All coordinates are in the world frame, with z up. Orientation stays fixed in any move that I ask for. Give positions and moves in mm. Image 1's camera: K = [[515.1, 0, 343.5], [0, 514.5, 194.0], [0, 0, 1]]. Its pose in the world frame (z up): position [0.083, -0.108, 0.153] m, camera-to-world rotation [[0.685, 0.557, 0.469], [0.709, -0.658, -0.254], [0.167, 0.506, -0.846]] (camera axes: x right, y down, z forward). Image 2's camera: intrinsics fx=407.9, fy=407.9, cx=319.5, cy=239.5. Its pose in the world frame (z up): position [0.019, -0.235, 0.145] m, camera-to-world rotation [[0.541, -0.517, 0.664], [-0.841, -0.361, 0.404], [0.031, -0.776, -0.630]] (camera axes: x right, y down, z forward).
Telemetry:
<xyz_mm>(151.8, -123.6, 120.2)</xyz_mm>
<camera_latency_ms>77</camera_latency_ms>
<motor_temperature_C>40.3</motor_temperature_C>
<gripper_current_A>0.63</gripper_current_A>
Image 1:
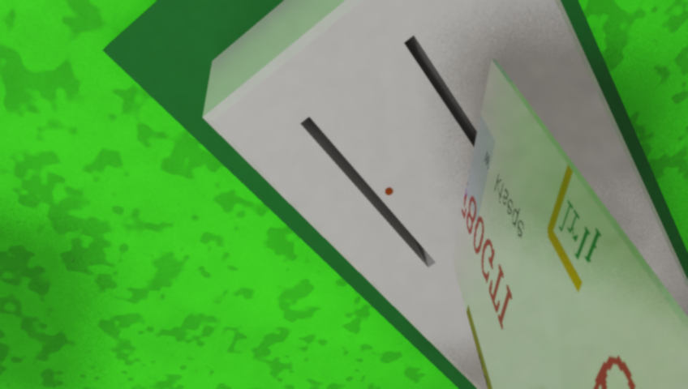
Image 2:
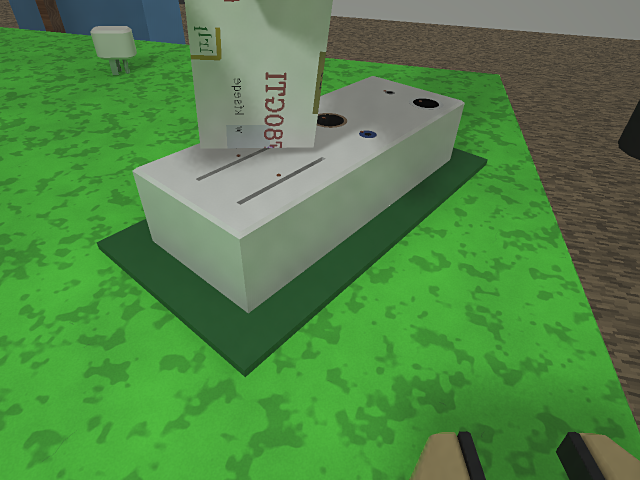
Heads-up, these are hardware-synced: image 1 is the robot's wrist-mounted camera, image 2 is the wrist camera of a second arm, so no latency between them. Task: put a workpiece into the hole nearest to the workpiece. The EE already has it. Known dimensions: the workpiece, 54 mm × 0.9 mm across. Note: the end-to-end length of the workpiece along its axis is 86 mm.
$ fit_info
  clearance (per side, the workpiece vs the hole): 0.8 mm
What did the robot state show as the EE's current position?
(151.8, -123.6, 120.2)
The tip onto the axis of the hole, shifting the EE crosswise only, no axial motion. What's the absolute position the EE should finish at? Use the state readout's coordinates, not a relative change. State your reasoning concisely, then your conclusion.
Now at (151.8, -123.6, 120.2)
Move by (-4.4, 6.0, 0.0)
x: 151.8 - 4.4 = 147.4
y: -123.6 + 6.0 = -117.6
z: 120.2 + 0.0 = 120.2
Answer: (147.4, -117.6, 120.2)
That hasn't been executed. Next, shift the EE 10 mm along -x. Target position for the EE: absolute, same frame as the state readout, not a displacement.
(141.8, -123.6, 120.2)
